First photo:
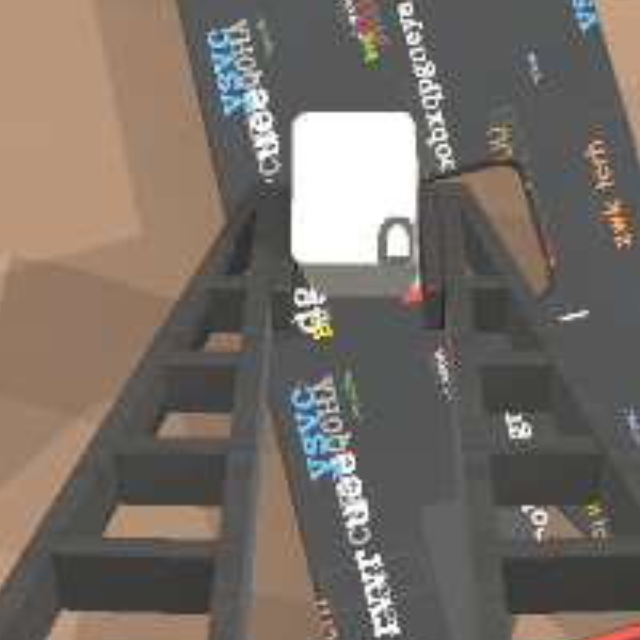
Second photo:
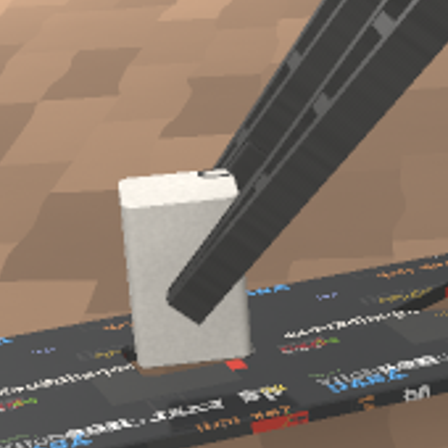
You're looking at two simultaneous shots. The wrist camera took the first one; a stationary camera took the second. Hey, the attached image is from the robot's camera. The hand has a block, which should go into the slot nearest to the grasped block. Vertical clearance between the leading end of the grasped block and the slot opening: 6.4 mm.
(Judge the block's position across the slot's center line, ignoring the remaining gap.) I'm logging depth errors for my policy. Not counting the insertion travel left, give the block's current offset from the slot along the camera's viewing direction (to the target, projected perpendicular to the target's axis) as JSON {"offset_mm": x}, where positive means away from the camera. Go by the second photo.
{"offset_mm": -15.6}

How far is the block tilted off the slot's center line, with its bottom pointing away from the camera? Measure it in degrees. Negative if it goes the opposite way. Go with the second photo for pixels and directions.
3

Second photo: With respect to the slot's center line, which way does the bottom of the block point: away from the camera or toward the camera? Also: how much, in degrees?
Away, 3 deg

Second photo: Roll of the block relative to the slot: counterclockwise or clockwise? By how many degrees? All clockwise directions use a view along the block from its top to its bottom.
Clockwise, 14 deg

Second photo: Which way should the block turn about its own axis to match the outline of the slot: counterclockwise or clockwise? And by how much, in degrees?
Counterclockwise, 14 deg

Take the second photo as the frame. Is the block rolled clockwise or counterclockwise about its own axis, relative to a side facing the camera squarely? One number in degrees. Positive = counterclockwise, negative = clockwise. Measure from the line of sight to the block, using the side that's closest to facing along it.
3
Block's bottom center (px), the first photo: (365, 229)
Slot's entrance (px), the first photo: (482, 236)
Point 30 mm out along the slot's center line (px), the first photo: (503, 189)
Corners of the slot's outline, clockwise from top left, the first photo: (410, 183), (517, 157), (554, 290), (445, 317)
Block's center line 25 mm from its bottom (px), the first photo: (353, 188)
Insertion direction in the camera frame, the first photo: [0.00, 0.25, 0.97]
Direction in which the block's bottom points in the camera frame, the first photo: [0.06, 0.25, 0.97]
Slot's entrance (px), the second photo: (187, 351)
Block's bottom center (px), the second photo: (192, 345)
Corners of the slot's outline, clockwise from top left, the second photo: (119, 348), (226, 327), (256, 354), (146, 376)
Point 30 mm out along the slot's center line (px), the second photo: (170, 173)
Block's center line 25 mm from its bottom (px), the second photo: (178, 193)
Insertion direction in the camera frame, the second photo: [0.08, 0.94, 0.32]
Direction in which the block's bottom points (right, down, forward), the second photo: [0.07, 0.93, 0.37]
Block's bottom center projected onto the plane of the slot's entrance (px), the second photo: (196, 384)
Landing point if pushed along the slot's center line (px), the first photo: (364, 238)
